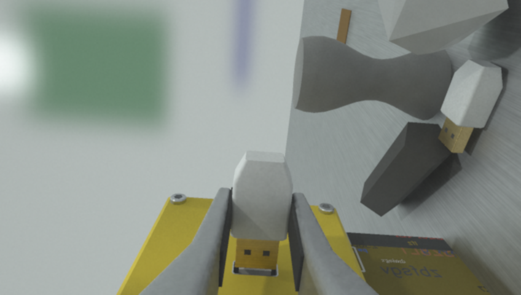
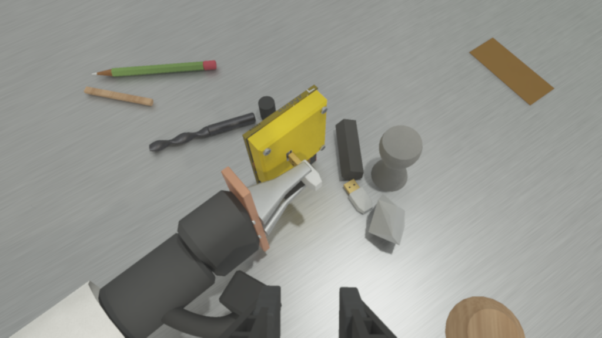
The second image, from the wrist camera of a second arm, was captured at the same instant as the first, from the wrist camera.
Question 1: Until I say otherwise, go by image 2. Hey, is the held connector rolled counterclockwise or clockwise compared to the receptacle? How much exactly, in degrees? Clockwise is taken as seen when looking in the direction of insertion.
0.0°
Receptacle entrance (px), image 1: (255,268)
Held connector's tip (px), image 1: (255,263)
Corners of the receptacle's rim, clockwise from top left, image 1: (234,260), (276,263), (277,276), (232,273)
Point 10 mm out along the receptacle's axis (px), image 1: (257,240)
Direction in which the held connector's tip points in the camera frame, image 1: [-0.08, 0.93, 0.35]
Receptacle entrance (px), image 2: (289,155)
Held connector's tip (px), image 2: (290,156)
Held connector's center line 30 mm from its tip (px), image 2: (315,182)
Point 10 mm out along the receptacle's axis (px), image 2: (297,163)
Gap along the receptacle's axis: 2 mm
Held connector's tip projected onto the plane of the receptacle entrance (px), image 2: (289,155)
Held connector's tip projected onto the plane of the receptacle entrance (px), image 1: (255,268)
